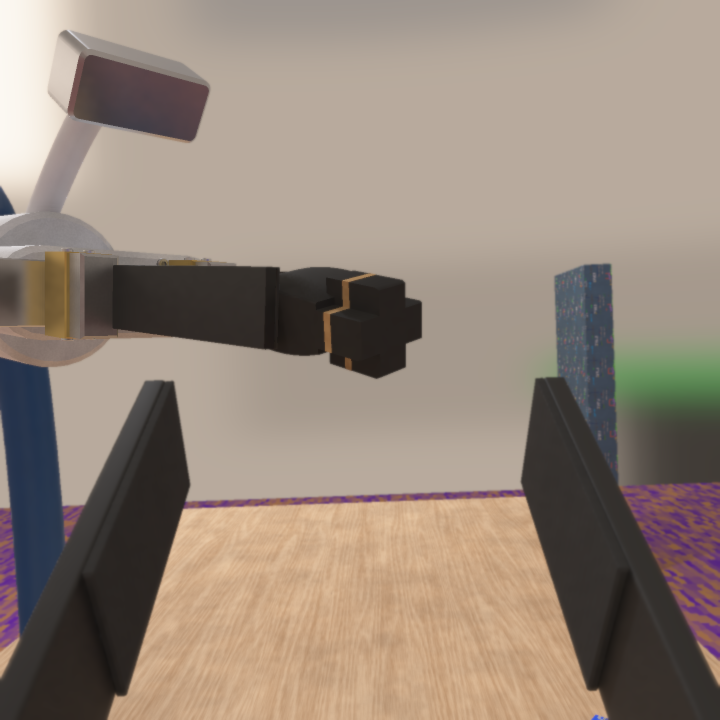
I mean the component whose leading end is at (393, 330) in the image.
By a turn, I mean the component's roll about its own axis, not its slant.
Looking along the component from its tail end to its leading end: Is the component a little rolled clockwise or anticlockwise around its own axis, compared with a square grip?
Clockwise
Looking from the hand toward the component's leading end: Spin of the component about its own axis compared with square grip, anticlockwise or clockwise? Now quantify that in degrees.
13 deg clockwise
